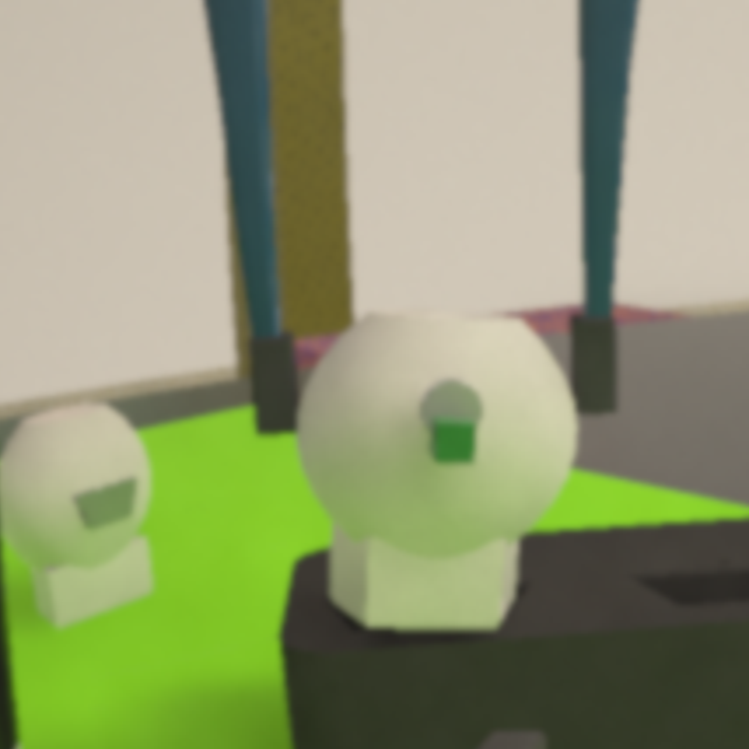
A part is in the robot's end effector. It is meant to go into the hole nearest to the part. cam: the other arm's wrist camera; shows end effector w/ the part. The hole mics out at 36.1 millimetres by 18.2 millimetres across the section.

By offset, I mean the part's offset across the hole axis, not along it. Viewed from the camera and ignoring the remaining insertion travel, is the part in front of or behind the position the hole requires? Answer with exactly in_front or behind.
in_front
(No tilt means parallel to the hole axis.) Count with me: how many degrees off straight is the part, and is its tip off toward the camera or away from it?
3 degrees, toward the camera.
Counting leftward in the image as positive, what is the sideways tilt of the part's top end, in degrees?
-7°
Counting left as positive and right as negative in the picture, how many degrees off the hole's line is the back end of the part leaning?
-7°
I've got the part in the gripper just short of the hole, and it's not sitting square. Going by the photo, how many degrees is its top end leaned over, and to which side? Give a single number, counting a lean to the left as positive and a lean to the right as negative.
-7°
